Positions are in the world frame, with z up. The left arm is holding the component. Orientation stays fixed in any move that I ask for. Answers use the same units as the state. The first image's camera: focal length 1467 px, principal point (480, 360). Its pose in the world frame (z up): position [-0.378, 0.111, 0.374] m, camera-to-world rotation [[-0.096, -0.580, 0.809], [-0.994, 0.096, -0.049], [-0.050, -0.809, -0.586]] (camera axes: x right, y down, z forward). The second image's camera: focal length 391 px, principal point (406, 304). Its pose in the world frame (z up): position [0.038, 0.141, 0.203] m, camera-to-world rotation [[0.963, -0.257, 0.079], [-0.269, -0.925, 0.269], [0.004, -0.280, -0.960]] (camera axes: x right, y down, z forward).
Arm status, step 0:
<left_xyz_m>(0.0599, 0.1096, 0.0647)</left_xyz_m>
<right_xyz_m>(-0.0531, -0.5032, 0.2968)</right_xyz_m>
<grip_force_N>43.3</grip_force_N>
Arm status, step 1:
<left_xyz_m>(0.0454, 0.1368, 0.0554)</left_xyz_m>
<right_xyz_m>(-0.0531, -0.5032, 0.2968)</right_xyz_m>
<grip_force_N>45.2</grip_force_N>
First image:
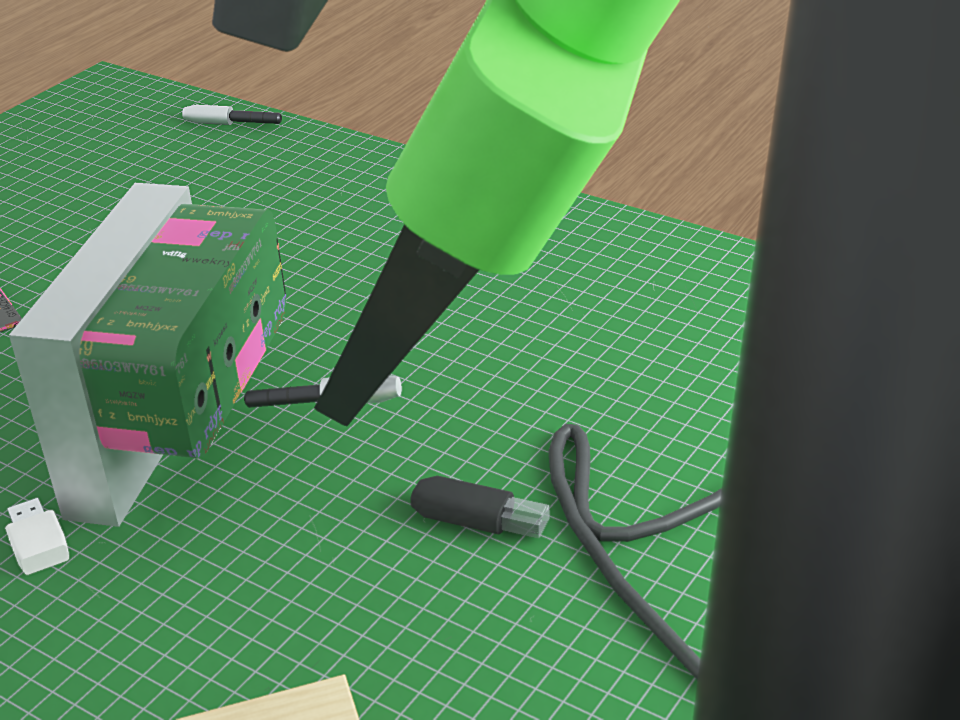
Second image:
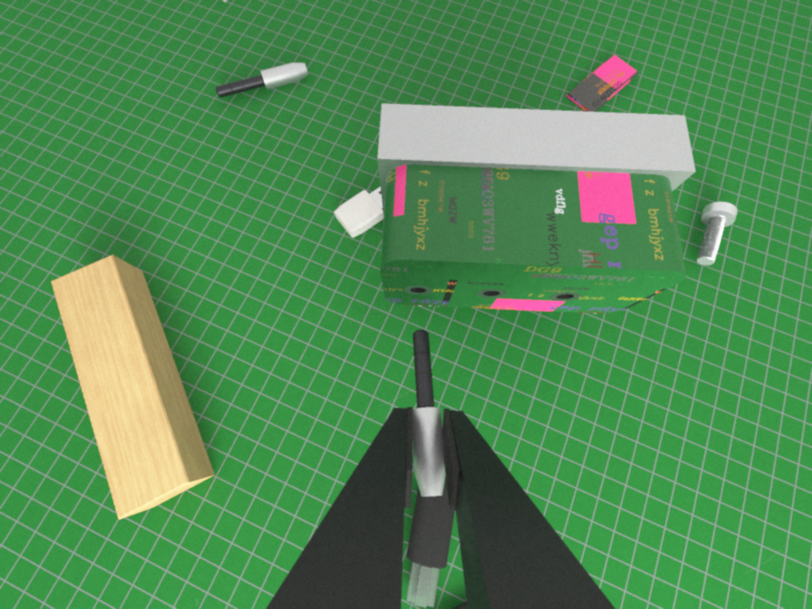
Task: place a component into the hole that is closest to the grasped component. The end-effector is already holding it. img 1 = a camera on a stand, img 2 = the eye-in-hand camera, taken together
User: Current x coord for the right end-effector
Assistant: -0.0531 m

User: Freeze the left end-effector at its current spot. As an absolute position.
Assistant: (0.0454, 0.1368, 0.0554)

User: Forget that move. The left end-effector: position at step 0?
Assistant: (0.0599, 0.1096, 0.0647)
